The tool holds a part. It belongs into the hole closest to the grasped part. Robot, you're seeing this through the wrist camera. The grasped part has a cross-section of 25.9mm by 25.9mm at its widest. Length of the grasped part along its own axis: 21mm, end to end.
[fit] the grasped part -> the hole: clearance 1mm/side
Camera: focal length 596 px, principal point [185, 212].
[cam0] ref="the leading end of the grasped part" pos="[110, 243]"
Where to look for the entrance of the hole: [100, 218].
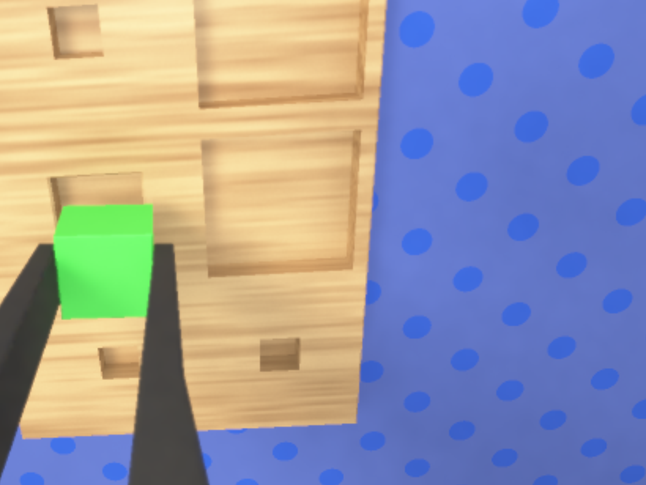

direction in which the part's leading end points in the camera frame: [-0.05, -0.41, 0.91]
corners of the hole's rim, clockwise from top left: [49, 179], [140, 173], [148, 254], [62, 259]
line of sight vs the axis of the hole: 26 degrees
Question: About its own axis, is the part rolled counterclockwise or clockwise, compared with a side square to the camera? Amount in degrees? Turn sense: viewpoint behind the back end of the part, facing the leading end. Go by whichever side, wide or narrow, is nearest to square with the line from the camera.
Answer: counterclockwise, 10 degrees
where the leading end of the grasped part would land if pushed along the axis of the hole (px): [114, 229]
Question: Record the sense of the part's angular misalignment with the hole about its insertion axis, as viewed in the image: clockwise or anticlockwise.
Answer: clockwise
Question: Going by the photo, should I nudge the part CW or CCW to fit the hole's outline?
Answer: Nudge it 4° CCW.
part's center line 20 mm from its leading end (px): [105, 277]
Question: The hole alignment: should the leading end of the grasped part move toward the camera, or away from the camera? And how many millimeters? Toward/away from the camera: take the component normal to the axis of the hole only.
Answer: toward, 2.7 mm
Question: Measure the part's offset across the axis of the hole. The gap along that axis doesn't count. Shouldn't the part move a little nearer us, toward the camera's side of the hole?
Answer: Yes
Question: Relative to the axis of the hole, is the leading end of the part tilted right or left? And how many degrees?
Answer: left, 3 degrees
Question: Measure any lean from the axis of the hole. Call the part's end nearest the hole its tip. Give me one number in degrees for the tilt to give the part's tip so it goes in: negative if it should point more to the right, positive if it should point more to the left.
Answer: -3°
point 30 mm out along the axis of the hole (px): [85, 264]
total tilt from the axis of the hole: 3 degrees
